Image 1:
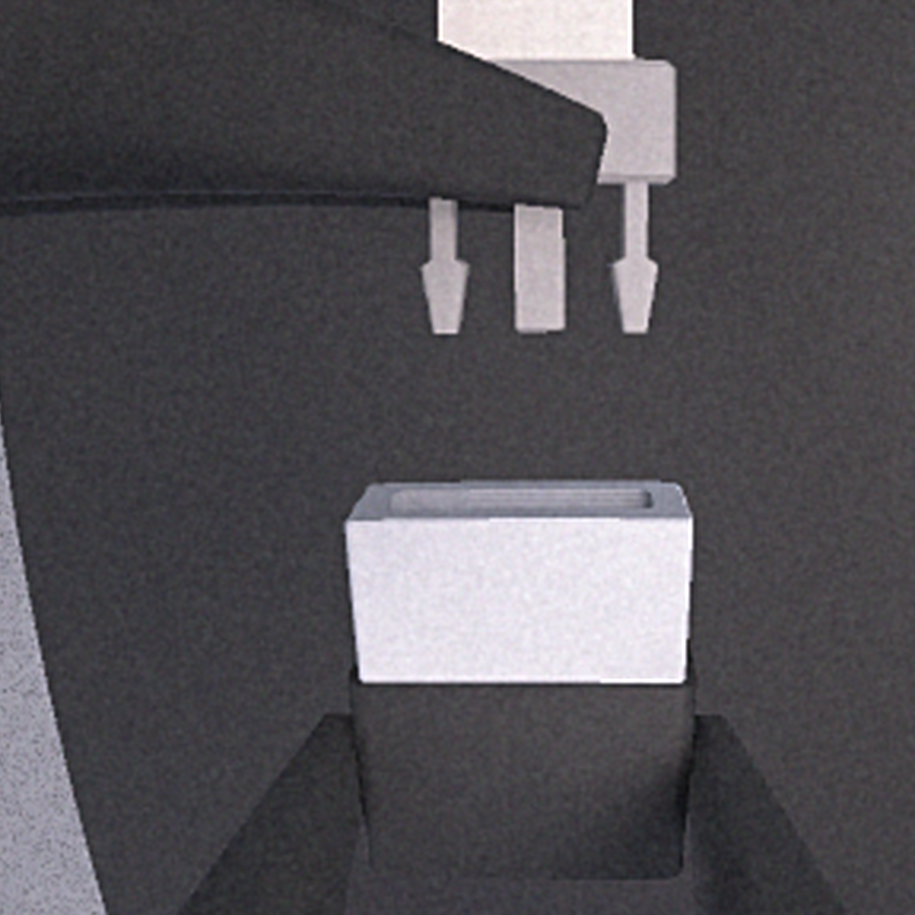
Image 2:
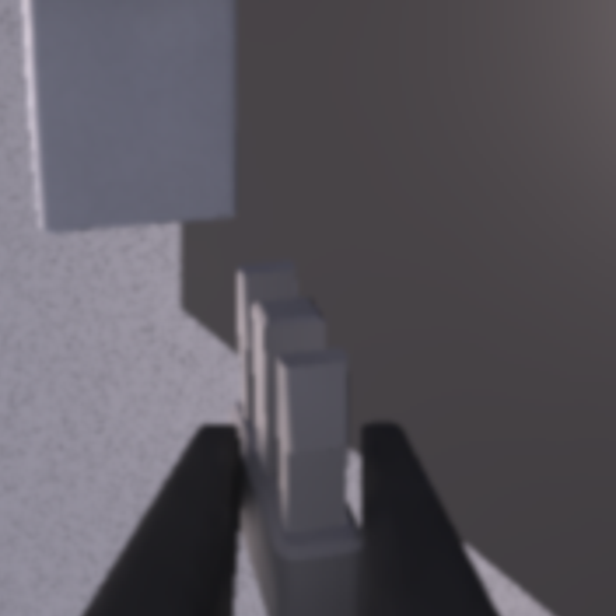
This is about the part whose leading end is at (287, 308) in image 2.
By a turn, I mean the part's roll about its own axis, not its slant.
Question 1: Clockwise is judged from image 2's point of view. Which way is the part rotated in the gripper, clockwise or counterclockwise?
counterclockwise
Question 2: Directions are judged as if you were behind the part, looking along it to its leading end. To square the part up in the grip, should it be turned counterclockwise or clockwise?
counterclockwise
